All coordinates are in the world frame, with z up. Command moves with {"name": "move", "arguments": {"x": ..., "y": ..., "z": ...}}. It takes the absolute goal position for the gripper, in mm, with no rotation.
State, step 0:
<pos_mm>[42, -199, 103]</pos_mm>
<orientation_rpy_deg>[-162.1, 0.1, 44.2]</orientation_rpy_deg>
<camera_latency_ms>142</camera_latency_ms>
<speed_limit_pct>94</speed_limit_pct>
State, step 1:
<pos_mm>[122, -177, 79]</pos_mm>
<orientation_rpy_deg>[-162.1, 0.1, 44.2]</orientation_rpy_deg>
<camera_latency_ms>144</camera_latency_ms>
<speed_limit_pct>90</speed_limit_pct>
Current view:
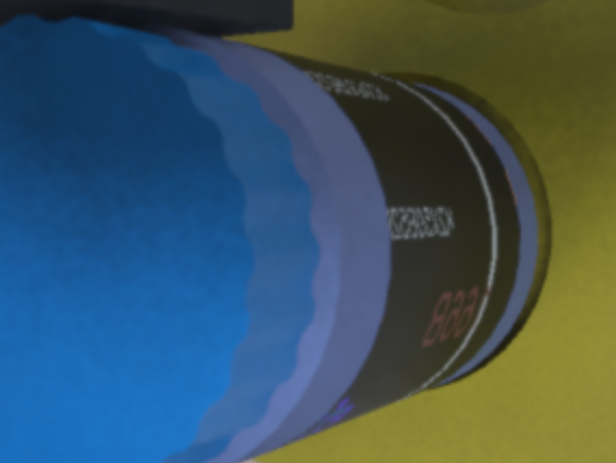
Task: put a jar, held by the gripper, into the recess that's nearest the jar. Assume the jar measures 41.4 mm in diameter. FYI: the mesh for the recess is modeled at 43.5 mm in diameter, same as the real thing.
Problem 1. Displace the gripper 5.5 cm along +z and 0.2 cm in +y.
{"name": "move", "arguments": {"x": 122, "y": -175, "z": 134}}
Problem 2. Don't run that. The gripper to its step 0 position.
{"name": "move", "arguments": {"x": 42, "y": -199, "z": 103}}
